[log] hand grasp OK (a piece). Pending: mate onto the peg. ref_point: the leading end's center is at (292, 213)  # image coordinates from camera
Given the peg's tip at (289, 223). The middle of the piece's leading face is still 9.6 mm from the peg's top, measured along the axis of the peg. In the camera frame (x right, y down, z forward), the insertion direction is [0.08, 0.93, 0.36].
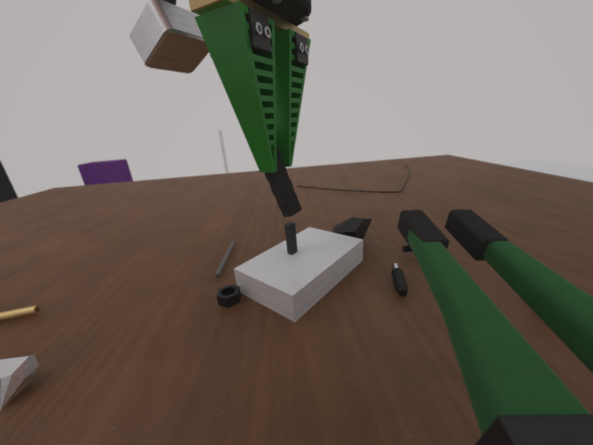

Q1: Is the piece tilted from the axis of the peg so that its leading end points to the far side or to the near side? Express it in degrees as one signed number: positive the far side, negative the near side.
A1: -5.7
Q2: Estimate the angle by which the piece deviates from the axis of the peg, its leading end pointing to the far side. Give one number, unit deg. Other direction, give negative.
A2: -5.7
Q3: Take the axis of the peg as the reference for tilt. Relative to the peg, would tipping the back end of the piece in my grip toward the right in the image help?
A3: Yes
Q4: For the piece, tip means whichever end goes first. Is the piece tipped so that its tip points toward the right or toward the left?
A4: Its tip points toward the right.
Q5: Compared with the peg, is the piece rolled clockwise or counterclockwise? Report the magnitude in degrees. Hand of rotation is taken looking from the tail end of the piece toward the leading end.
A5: Hard to tell from this view: probably between 9.0° clockwise and 21.0° counterclockwise. I'd look again from closer, or from another side.
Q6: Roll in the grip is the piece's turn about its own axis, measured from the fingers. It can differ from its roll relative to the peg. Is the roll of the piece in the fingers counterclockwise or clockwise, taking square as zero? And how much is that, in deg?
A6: Can't tell exactly from this view: somewhere between 19.0° clockwise and 11.0° counterclockwise. I'd look again from closer, or from another side.
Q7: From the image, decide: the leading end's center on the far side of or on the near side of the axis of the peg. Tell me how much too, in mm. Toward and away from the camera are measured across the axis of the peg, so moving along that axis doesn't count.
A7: Unclear from this view: somewhere between 10 mm to the near side and 0 mm. A closer look or another angle would help.
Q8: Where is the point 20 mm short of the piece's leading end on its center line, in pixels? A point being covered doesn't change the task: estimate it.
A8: (283, 189)
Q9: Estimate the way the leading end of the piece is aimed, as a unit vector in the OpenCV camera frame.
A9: [0.37, 0.89, 0.26]
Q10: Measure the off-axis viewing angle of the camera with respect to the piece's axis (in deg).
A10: 77.2
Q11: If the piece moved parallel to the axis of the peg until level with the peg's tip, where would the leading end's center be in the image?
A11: (293, 224)
